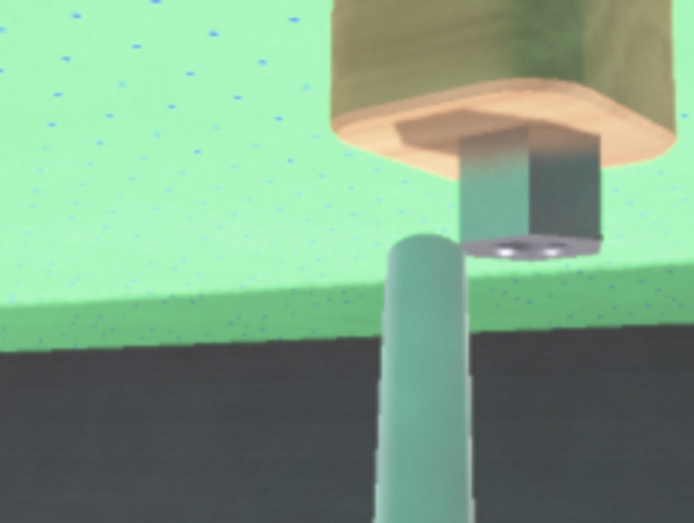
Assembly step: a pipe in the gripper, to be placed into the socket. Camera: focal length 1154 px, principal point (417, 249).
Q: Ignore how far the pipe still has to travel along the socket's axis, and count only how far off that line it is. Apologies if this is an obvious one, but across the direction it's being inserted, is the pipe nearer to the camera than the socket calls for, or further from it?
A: nearer

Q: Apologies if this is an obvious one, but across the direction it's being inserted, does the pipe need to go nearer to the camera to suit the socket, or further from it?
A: further

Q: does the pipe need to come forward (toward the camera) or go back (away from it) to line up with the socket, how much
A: back, 19 mm

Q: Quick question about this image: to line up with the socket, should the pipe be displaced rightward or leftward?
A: It should be displaced rightward.

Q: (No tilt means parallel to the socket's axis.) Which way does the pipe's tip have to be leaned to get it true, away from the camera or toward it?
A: Toward

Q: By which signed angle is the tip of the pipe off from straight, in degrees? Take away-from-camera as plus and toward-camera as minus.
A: +34°
